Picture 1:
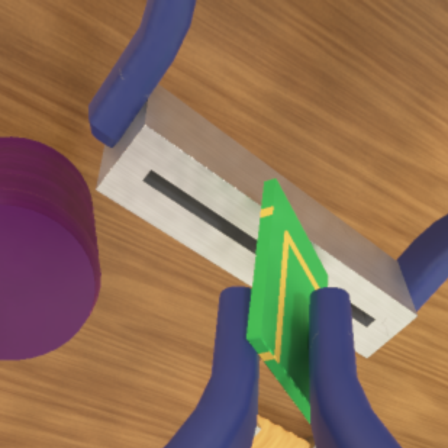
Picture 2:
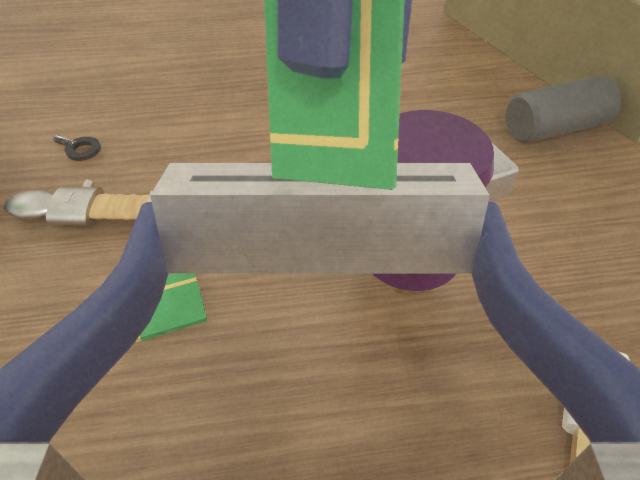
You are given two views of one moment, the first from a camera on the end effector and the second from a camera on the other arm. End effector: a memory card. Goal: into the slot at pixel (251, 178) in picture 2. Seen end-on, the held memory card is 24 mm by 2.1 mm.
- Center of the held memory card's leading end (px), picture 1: (298, 230)
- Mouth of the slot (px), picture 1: (327, 294)
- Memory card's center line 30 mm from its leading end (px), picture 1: (289, 374)
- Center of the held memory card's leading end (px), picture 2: (331, 182)
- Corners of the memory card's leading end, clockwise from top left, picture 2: (272, 178), (277, 176), (396, 187), (392, 190)
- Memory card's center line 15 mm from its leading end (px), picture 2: (331, 97)
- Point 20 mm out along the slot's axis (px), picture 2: (243, 77)
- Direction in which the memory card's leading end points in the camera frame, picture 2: [0.01, 0.94, 0.34]
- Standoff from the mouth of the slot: 3.4 mm
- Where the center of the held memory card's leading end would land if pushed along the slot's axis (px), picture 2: (331, 199)
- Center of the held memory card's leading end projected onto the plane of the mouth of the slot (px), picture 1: (296, 220)
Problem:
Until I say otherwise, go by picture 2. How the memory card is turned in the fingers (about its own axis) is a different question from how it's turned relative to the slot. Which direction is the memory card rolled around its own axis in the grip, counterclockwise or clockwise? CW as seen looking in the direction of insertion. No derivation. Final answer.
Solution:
Counterclockwise
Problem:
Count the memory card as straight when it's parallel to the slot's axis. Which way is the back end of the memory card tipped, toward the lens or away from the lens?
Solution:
Away from the lens
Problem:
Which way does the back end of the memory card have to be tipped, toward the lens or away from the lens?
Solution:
Toward the lens
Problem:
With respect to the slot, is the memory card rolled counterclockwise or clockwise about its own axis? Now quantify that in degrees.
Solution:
Clockwise, 26°
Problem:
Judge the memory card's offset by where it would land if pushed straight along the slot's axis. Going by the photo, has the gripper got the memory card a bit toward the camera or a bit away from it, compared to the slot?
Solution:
A bit toward the camera, 9.8 mm.
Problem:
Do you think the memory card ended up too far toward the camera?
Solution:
Yes
